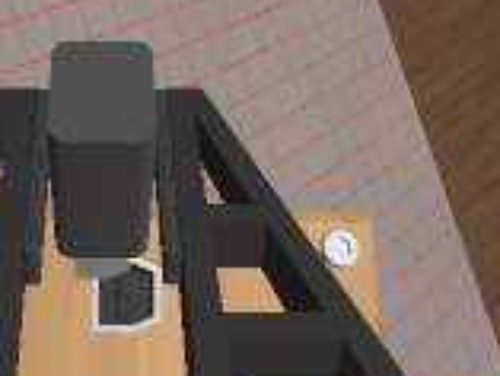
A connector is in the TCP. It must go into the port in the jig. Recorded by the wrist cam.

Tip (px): (101, 252)
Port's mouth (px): (126, 293)
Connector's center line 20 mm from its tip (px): (101, 179)
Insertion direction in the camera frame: [-0.02, 0.33, 0.95]
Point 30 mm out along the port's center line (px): (138, 279)
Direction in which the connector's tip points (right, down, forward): [0.00, 0.64, 0.77]

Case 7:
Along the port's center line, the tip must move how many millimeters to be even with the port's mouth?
Hard to tell when looking along the axis: about 0 to 7 mm. A look from the side would settle it.
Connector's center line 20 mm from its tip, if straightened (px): (105, 236)
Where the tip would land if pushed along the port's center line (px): (101, 254)

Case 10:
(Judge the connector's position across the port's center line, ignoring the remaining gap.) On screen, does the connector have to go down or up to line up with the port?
Down

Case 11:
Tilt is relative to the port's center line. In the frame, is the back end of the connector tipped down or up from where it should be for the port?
up

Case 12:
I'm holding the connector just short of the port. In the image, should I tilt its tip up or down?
Up

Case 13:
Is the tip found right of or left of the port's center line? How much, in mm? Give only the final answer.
3.5 mm left

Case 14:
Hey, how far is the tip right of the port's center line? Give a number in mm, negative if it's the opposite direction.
-3.5

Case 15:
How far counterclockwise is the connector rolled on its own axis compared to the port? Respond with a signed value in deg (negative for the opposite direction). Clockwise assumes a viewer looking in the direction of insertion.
+1
